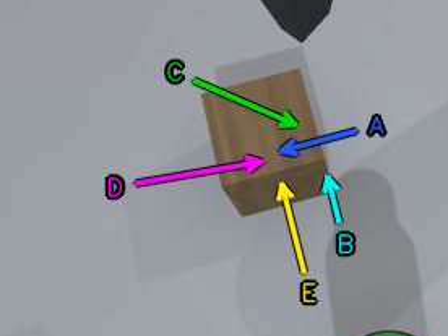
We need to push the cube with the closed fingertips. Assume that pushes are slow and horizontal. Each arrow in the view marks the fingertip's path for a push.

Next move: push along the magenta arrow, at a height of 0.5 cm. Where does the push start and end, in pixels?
From (136, 183) to (260, 161)

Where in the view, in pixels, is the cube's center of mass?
(270, 145)

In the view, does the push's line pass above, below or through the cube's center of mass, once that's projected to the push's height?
Through it

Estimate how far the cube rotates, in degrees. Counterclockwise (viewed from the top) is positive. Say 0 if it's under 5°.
0
